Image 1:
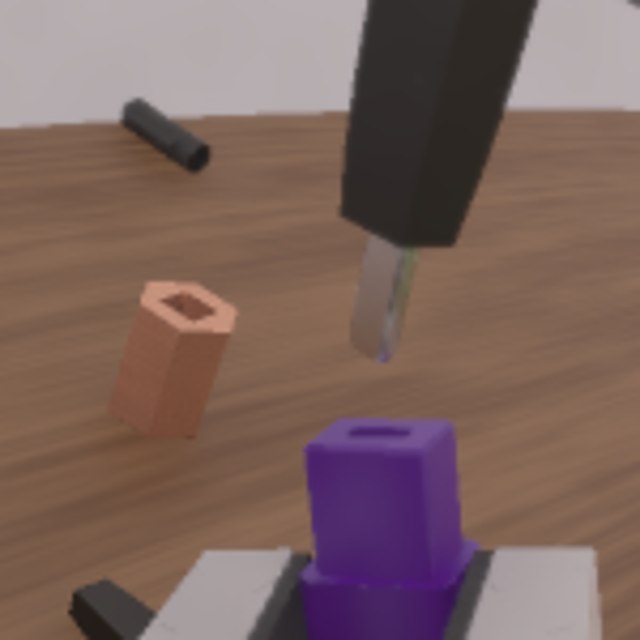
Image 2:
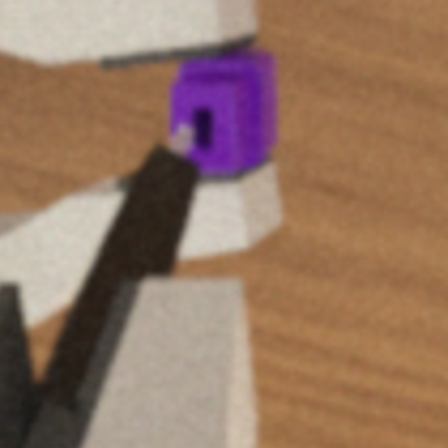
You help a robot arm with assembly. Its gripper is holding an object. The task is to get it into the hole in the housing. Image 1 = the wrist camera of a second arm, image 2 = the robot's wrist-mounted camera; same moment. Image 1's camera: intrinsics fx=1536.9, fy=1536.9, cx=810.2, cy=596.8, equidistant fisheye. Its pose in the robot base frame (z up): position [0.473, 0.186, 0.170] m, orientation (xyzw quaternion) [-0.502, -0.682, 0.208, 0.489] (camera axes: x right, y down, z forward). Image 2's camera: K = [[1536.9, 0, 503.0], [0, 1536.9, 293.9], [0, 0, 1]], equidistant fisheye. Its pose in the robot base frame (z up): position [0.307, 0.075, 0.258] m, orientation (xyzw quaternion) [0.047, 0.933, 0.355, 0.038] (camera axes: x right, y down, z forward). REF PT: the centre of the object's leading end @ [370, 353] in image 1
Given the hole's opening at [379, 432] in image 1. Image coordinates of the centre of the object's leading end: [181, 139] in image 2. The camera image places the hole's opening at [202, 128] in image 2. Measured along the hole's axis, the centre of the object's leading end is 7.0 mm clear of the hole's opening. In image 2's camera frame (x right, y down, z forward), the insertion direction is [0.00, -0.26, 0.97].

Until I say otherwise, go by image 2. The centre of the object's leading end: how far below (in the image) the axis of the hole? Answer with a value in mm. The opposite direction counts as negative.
0.2
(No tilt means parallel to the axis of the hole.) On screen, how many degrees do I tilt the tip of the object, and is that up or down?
16°, down
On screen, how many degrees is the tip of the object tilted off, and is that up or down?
16°, up
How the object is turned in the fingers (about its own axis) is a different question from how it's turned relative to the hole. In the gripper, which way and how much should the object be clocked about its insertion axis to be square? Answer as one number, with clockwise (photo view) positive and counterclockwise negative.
-30°
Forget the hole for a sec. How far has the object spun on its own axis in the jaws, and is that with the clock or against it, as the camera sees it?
30 degrees with the clock
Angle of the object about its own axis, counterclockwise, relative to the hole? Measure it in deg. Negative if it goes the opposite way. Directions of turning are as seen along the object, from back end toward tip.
-30
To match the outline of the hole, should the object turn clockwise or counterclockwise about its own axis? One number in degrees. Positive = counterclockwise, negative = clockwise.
30
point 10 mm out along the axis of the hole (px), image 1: [370, 313]
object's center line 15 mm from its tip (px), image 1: [409, 173]
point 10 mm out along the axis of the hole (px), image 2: [186, 142]
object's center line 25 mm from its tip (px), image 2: [137, 246]
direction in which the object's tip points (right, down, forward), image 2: [-0.01, -0.52, 0.86]
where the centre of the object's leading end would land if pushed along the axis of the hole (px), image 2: [192, 130]
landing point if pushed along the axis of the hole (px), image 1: [376, 437]
